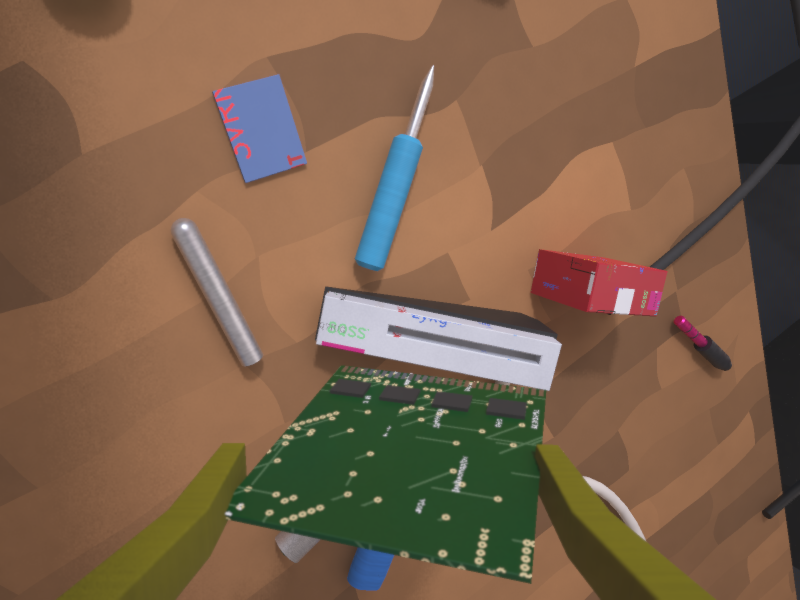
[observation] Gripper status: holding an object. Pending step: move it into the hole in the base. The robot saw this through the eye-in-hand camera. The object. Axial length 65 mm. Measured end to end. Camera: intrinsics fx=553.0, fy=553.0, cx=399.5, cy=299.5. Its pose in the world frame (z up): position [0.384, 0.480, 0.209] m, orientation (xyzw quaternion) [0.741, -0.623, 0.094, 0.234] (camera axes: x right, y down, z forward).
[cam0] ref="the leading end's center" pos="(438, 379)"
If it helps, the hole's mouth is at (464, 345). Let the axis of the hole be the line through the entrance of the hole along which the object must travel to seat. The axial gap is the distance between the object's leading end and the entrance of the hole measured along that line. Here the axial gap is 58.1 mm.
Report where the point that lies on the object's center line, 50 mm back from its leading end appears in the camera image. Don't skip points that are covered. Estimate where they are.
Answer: (386, 492)
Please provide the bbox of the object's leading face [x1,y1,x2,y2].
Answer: [344, 365, 542, 394]
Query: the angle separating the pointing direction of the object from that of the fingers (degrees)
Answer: 18.4°
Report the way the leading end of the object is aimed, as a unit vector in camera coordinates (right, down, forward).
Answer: [0.28, -0.33, 0.90]
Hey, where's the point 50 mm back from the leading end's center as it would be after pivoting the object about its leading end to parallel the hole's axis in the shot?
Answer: (461, 456)
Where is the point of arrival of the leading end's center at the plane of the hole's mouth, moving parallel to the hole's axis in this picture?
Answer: (425, 334)
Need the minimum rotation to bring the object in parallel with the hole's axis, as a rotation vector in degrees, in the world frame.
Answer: [15, 13, -6]
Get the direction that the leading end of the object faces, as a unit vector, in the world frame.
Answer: [0.24, -0.62, -0.75]
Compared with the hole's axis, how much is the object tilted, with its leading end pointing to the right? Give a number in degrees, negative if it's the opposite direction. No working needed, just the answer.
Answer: 17.1
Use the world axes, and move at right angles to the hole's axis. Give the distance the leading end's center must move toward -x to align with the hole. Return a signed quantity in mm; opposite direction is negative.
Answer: 1.3
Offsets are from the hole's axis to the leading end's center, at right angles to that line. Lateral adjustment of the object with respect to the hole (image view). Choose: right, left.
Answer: Right
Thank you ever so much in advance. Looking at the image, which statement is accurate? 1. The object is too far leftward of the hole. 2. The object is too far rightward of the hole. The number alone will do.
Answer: 1
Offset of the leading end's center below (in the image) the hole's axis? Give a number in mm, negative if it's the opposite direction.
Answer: -4.6
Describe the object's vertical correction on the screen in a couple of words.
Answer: Move it down
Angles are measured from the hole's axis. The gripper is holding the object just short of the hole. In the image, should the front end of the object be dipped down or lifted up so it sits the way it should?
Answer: down
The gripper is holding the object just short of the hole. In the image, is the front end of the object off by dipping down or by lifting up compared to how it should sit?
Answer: up
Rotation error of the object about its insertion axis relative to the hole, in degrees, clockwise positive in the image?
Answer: -11.4
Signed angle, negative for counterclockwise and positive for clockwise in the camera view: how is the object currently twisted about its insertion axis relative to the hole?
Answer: -11.4°
